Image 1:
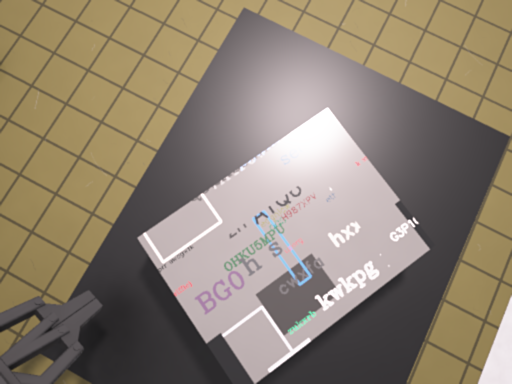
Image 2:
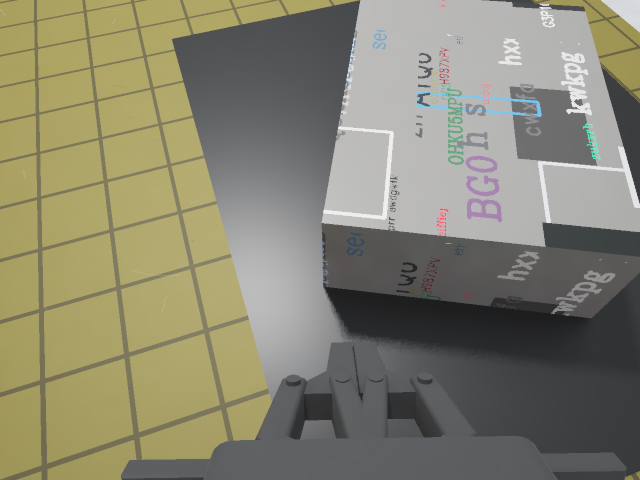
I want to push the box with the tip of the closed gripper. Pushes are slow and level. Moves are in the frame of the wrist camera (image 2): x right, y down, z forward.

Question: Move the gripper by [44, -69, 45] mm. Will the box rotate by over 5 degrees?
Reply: No.

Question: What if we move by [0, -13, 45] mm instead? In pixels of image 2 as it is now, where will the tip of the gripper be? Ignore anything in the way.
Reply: [346, 302]

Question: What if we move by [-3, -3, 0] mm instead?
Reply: [344, 344]
